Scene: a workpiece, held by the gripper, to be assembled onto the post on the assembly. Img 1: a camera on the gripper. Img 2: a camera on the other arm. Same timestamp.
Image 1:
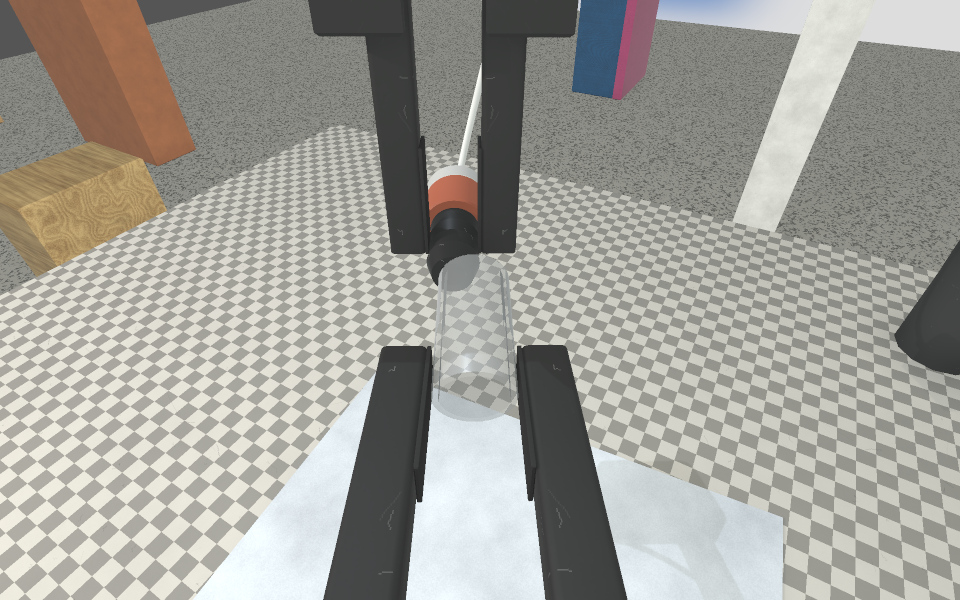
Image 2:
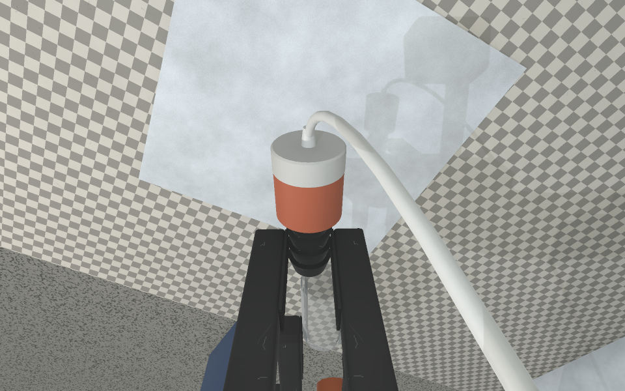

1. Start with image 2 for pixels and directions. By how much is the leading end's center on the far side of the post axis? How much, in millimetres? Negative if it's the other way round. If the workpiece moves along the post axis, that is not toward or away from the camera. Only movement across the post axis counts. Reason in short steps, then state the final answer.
Image 2: leading end at (325, 281), post at (309, 264)
Image 1: leading end at (473, 280), post at (452, 274)
Let g be the gap along the axis, d the offset away from image 2's camera, and s the offset to the right in image 2
s ≈ 6.8 mm
In image 2 it looks 7.1 mm out along the axis: 0.68 g - 0.73 d + 0.03 s = 7.1
In image 1 it looks 1.5 mm out along the axis: 0.59 g + 0.8 d - 0.08 s = 1.5
Solving: g = 7.2 mm, d = -2.7 mm
Final answer: -2.7
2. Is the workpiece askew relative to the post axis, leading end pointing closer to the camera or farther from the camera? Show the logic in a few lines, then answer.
Leading end at (325, 281)
30 mm back along its center line: (324, 317)
If it were straight, that would be at (324, 323)
The difference has a component of 5.7 px farther from the camera
At about 1.87 px/mm, that's 5.7 / 1.87 = 3.0 mm
Its tail end leans asin(3.0 / 30) = 6° that way, so its leading end points closer to the camera
Final answer: closer
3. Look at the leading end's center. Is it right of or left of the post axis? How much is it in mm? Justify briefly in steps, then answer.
Leading end at (325, 281), post at (309, 264)
Gap along the axis ≈ 7.2 mm
Pushed straight on, it lands at (325, 269)
Its miss has a component of 16.4 px right
Scale that way ≈ 2.42 px/mm
Offset = 16.4 / 2.42 = 6.8 mm
Final answer: right, 6.8 mm
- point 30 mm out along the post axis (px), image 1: (449, 340)
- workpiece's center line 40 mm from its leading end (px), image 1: (474, 391)
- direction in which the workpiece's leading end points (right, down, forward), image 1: [-0.02, -0.70, 0.72]
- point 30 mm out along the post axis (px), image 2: (310, 309)
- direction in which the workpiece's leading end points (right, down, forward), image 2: [0.00, -0.76, -0.65]
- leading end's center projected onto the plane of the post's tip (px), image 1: (473, 266)
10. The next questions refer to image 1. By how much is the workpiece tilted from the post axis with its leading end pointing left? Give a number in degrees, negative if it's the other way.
0
